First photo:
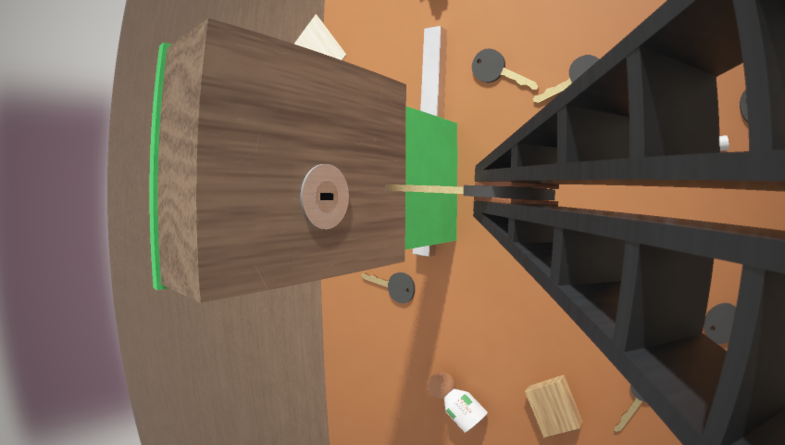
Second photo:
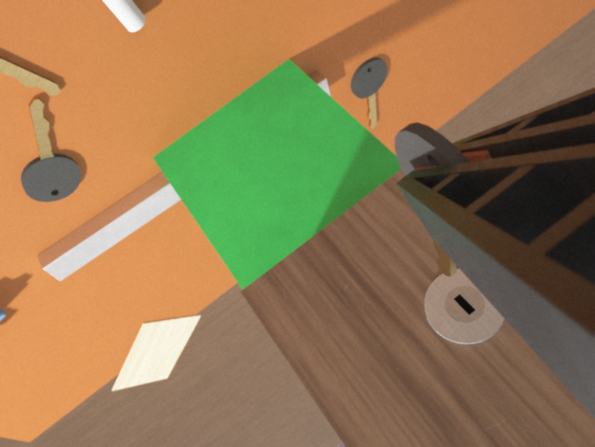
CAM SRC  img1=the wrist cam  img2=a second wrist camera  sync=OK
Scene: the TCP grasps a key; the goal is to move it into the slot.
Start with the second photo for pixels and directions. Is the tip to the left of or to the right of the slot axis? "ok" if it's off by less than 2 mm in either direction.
Left

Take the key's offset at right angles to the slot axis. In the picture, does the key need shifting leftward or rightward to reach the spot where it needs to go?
It needs shifting rightward.

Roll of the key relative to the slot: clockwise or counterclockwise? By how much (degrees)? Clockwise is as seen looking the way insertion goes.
0.0°

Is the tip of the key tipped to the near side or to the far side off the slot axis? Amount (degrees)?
1.4° to the near side

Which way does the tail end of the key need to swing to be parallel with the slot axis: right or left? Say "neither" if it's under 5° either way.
neither
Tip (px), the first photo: (386, 187)
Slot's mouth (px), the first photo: (326, 196)
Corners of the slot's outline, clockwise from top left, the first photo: (320, 192), (333, 193), (333, 200), (320, 200)
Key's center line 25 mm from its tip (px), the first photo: (447, 189)
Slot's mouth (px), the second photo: (464, 304)
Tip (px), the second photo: (445, 270)
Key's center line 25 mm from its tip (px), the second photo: (443, 228)
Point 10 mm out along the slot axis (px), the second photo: (463, 293)
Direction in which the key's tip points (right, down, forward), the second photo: [0.25, 0.50, 0.83]
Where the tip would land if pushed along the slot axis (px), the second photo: (449, 303)
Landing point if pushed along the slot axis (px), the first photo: (332, 188)

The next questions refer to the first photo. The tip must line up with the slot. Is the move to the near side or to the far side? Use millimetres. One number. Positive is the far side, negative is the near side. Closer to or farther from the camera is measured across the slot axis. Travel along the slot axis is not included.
-3.4

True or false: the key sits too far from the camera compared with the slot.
True

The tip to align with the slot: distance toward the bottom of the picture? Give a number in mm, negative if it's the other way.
3.4

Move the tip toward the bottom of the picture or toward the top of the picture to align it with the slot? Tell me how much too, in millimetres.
3.4 mm down
